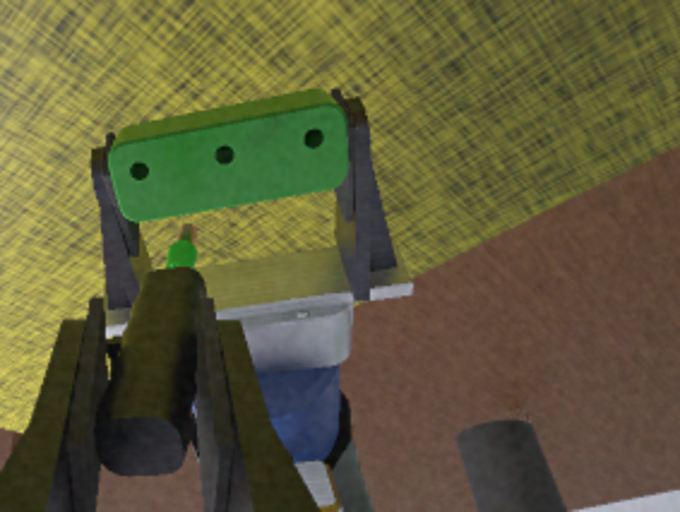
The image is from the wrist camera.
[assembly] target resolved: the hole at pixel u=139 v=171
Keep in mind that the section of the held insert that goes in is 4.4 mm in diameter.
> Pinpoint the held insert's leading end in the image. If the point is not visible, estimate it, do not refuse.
(188, 230)
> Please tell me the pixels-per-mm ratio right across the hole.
3.9
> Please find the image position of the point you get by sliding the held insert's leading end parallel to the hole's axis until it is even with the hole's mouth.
(188, 210)
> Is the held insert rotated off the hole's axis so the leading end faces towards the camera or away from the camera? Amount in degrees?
2 deg away
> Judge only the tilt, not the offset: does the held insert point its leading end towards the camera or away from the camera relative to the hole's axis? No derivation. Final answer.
away
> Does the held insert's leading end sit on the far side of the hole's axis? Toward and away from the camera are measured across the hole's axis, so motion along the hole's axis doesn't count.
yes
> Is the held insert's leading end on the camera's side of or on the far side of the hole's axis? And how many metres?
0.009 m to the far side
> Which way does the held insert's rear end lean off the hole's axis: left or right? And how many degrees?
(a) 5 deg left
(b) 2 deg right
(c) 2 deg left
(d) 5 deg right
a
